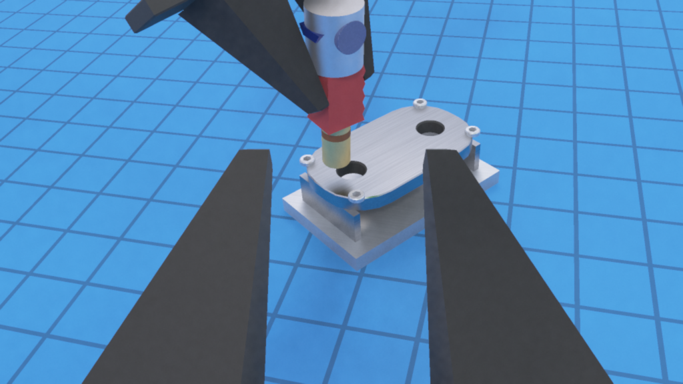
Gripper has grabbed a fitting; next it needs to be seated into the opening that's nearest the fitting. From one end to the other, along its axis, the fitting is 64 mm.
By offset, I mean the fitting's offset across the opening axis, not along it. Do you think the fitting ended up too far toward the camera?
Yes
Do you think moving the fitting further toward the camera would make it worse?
Yes
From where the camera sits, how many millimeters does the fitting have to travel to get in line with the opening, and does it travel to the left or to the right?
6 mm, to the right
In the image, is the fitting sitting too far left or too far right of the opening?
Left
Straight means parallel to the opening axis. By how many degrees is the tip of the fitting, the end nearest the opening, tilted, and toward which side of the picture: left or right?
3° to the left
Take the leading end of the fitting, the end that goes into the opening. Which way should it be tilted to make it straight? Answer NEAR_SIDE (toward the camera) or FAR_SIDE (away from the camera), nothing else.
NEAR_SIDE
